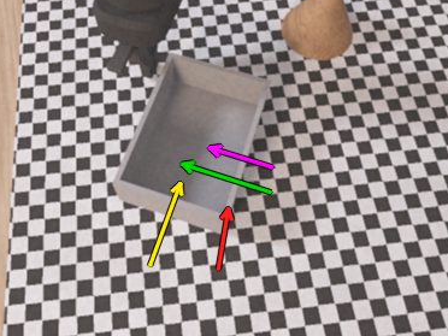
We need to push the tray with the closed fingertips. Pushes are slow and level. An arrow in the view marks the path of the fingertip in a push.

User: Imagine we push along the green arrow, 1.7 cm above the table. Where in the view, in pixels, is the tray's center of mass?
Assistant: (195, 142)

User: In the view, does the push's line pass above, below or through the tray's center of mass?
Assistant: Below it

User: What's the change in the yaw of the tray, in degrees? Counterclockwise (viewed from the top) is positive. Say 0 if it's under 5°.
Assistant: -16
